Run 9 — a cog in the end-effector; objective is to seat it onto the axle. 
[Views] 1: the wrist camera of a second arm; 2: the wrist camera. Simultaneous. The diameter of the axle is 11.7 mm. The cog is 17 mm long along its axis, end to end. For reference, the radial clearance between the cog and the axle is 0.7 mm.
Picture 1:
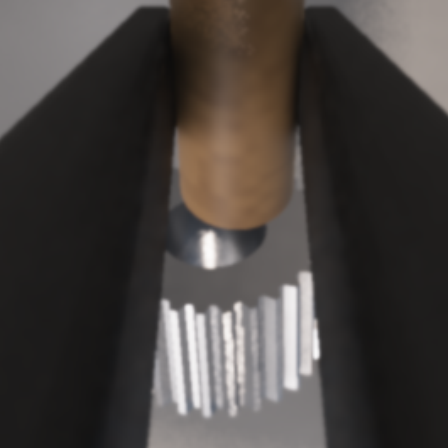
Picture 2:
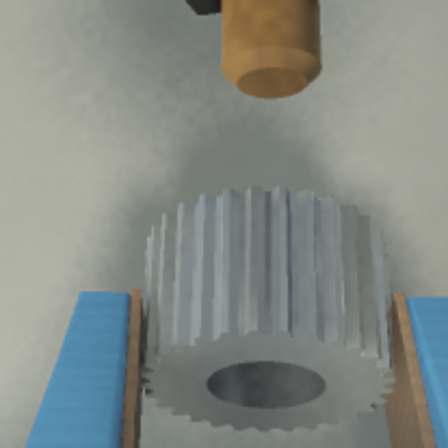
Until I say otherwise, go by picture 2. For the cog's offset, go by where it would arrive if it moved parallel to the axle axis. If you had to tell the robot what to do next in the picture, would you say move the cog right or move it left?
I'd say move it right.
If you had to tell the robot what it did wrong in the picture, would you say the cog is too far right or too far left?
I'd say it's too far left.
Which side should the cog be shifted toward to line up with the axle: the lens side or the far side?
the lens side
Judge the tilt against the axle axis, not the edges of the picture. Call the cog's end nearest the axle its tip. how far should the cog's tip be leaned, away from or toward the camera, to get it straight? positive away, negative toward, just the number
-11°
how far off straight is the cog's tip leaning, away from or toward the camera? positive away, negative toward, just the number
+11°
